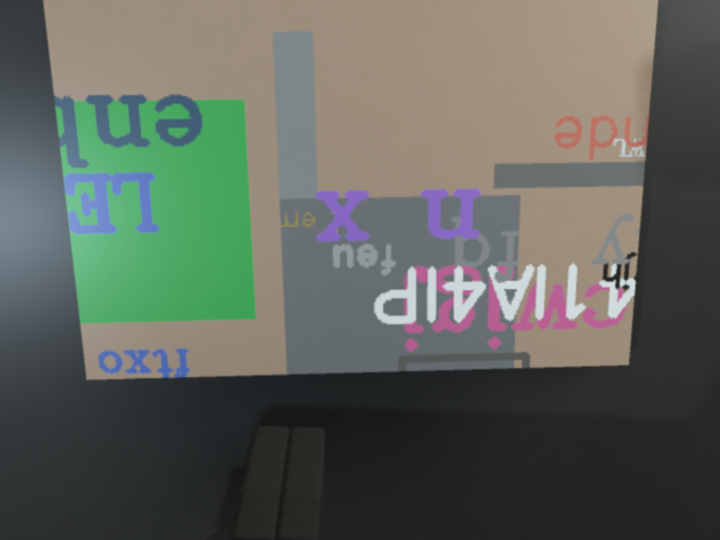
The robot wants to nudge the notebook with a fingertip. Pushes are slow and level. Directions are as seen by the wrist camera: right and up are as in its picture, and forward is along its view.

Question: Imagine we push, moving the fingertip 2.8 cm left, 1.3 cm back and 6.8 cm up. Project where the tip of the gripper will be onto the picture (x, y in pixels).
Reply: (160, 169)

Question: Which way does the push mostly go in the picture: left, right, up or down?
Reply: up

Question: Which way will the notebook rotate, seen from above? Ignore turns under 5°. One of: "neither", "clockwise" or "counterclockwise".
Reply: clockwise
